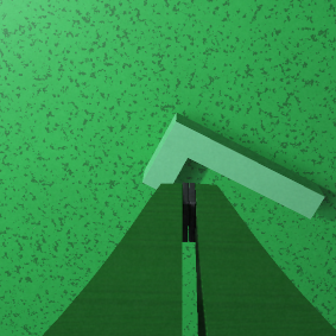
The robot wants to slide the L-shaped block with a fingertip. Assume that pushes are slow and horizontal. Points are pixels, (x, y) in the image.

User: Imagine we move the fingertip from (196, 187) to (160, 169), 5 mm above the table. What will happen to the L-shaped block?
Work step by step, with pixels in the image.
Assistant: In the image, it goes mostly left.
The center of mass is at (226, 165).
The push's line passes below the center of mass.
Pushing left, below the center of mass, turns it clockwise.
Answer: It slides, and turns clockwise by about 15° (seen from above).
